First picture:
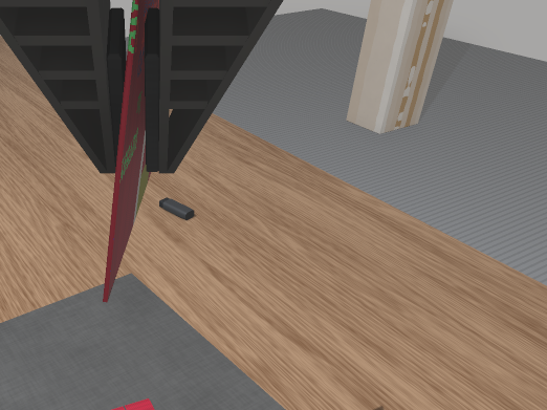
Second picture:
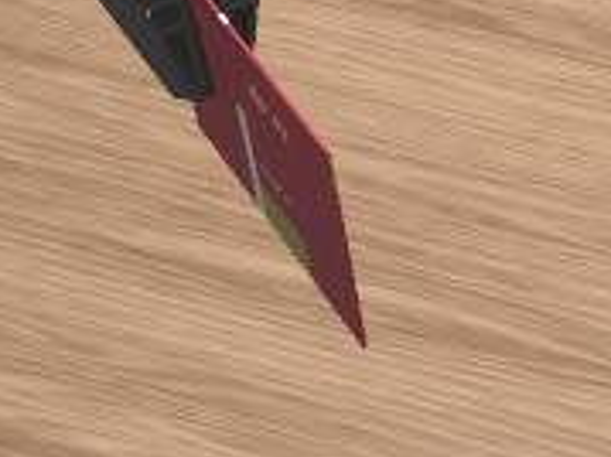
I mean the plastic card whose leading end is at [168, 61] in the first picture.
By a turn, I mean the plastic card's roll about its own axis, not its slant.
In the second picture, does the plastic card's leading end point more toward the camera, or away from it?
toward
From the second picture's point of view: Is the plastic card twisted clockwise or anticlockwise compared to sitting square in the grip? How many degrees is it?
8° anticlockwise
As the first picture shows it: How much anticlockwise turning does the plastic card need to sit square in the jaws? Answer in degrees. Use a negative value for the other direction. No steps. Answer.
8
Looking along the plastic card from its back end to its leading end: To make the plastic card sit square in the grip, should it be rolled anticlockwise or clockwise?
anticlockwise
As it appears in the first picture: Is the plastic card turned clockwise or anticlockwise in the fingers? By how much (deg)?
8° clockwise
